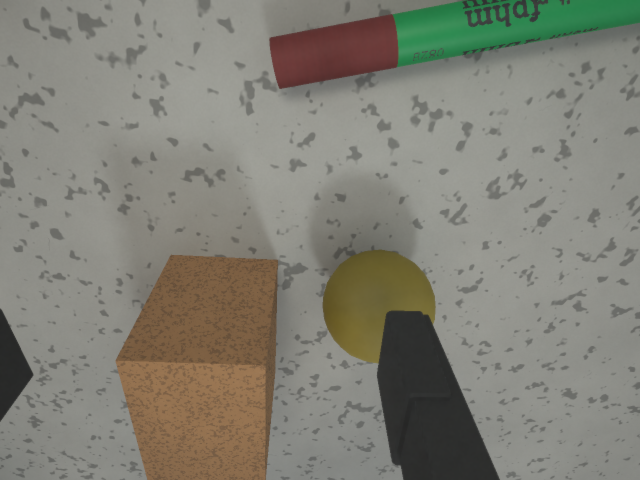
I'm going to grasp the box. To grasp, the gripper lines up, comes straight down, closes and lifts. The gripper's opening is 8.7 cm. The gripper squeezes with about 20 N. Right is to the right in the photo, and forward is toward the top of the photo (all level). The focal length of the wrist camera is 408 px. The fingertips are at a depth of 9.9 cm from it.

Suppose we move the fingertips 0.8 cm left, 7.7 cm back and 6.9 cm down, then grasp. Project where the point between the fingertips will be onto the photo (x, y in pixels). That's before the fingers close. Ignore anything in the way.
[240, 354]

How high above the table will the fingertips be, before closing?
1.6 cm

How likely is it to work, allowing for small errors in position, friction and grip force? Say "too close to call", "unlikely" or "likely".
likely

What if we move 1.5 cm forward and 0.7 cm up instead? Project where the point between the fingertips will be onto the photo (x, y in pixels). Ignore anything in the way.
[184, 317]

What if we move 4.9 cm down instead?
[234, 240]
